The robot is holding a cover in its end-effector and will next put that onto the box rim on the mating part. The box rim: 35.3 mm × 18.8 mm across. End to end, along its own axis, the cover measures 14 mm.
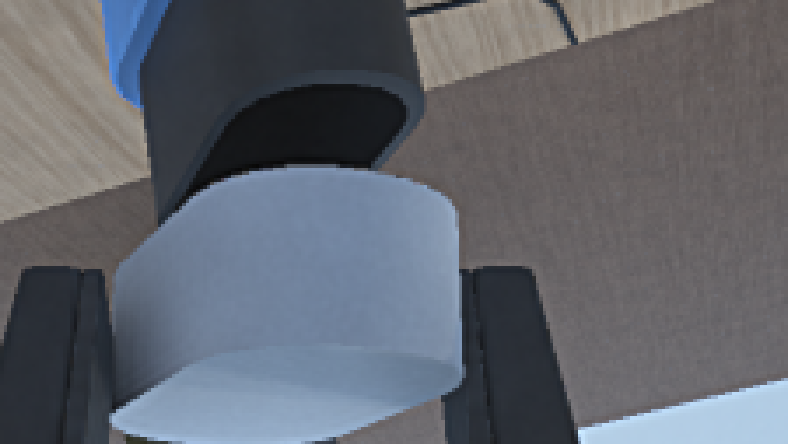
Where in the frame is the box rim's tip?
(283, 171)
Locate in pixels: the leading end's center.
(274, 249)
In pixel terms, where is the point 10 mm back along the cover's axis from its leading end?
(274, 354)
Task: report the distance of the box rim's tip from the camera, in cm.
12.4 cm
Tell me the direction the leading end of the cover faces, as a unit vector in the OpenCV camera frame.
[0.00, -0.96, 0.27]
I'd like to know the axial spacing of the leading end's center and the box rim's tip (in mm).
7.1
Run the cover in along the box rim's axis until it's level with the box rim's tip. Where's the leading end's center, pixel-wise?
(263, 180)
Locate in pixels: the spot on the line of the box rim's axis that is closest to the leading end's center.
(295, 241)
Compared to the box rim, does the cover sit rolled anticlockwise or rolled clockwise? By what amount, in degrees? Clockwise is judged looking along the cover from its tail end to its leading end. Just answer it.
5 degrees clockwise
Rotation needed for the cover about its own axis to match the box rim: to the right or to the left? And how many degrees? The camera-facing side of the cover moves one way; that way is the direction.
5 degrees left
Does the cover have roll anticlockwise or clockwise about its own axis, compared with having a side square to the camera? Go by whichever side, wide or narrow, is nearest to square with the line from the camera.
Clockwise
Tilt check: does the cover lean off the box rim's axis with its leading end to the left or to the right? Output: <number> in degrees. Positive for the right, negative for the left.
9
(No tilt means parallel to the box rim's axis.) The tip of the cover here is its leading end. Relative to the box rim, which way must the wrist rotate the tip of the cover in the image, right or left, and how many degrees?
Left, 9 degrees
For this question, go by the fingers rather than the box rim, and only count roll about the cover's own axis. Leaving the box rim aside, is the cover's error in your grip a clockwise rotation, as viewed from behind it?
Yes
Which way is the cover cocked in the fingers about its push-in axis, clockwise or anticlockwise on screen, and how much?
clockwise, 25°
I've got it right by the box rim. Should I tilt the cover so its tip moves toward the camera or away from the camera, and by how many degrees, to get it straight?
Tip away from the camera, 3°
